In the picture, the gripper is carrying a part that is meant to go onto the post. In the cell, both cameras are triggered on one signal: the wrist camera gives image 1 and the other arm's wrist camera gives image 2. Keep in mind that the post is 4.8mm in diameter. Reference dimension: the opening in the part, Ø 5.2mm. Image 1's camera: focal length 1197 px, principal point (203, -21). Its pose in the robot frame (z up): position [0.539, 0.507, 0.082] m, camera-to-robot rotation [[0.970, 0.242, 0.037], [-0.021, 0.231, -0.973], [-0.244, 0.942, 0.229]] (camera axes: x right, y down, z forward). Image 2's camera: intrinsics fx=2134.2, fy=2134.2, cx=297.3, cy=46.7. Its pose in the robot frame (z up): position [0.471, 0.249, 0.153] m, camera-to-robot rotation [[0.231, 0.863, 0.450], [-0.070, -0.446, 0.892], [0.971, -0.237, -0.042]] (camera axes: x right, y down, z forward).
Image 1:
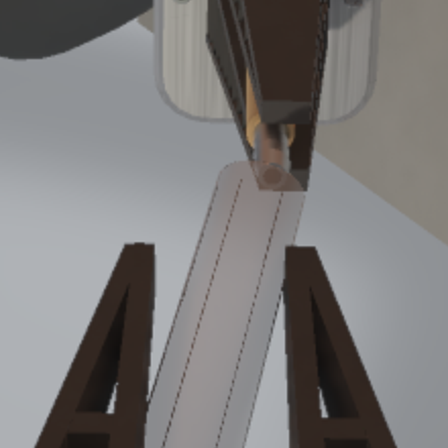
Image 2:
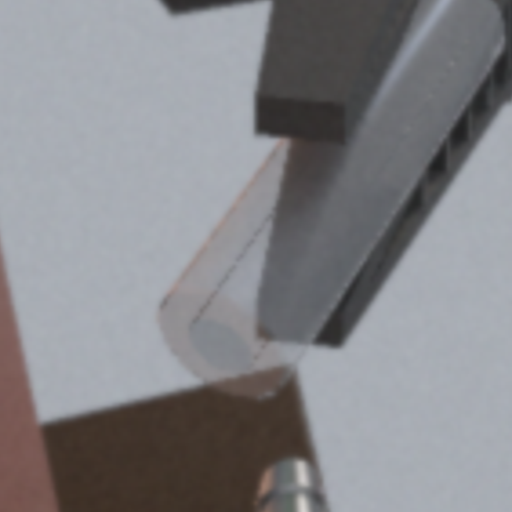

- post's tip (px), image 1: (272, 176)
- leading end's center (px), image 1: (261, 187)
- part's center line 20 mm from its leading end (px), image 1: (219, 338)
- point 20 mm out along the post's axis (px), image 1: (276, 254)
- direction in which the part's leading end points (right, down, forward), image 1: [0.25, -0.68, 0.68]
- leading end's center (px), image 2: (220, 346)
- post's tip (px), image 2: (291, 482)
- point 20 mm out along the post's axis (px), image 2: (288, 310)
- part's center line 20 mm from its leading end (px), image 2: (342, 169)
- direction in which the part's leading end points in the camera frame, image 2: [-0.45, 0.59, -0.67]
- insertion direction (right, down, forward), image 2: [0.02, 0.46, -0.89]
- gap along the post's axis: 13.1 mm
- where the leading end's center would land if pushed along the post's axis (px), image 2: (217, 462)
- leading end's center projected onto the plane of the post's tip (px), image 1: (260, 141)

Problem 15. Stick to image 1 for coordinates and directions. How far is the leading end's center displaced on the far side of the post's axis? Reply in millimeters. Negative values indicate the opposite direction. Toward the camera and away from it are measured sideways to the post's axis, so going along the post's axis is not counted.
-5.0

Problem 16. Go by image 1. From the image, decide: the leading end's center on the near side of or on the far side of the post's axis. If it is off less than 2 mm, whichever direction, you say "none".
near side

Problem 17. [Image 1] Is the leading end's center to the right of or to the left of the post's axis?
left

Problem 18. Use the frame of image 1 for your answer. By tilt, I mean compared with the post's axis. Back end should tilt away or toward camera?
toward

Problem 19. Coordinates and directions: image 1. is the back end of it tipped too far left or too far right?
left

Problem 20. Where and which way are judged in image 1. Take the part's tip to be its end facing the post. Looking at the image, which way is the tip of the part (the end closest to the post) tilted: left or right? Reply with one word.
right

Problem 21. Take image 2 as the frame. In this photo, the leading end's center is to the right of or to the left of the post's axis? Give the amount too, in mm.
left, 4.9 mm

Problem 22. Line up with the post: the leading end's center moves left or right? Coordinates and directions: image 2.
right
